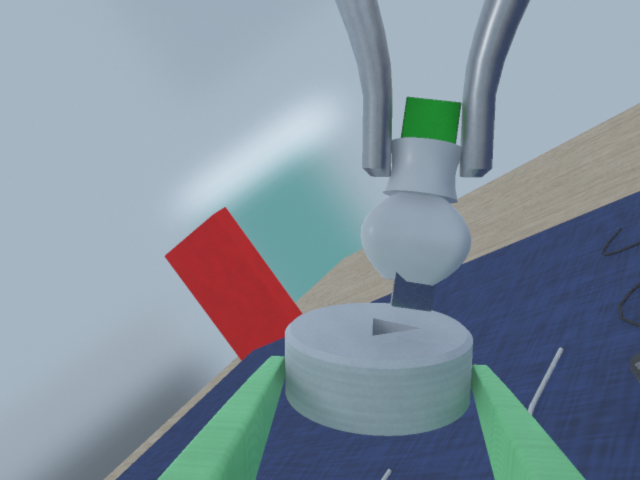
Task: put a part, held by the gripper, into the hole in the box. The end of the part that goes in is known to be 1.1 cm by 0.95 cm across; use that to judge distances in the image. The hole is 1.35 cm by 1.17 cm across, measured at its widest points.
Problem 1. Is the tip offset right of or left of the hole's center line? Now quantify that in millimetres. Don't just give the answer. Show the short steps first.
Tip at [404, 307], hole at [388, 327]
Gap along the axis ≈ 6.8 mm
Pushed straight in, it lands at [403, 335]
Its miss has a component of 15.1 px right
Scale that way ≈ 4.23 px/mm
Offset = 15.1 / 4.23 = 3.6 mm
=> 3.6 mm right
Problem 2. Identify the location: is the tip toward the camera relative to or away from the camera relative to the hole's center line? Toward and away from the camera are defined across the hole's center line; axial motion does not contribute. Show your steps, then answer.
Tip at [404, 307], hole at [388, 327]
Gap along the axis ≈ 6.8 mm
Pushed straight in, it lands at [403, 335]
Its miss has a component of 8.0 px toward the camera
Scale that way ≈ 1.37 px/mm
Offset = 8.0 / 1.37 = 5.8 mm
=> Toward
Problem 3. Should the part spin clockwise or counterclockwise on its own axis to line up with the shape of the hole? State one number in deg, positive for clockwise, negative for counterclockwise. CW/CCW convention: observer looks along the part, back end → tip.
-1
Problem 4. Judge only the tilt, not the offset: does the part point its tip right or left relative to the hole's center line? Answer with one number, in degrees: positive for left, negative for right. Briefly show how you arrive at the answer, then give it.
Tip at [404, 307]
30 mm back along its center line: [422, 180]
If it were straight, that would be at [407, 177]
The difference has a component of 15.2 px right
At about 4.44 px/mm, that's 15.2 / 4.44 = 3.4 mm
Its back end leans asin(3.4 / 30) = 7° that way, so its tip points left
=> +7
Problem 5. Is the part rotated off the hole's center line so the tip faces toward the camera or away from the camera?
Toward
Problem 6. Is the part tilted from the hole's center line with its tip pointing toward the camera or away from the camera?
Toward
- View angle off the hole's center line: 72°
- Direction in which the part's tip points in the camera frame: [-0.15, 0.99, -0.07]
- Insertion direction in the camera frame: [0.00, 0.99, 0.16]
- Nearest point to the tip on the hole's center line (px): [389, 300]
